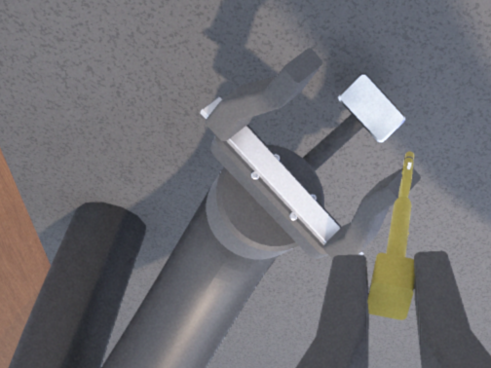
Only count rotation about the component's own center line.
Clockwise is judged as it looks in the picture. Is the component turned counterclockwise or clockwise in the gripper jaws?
Clockwise

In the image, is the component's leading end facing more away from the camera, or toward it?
Away
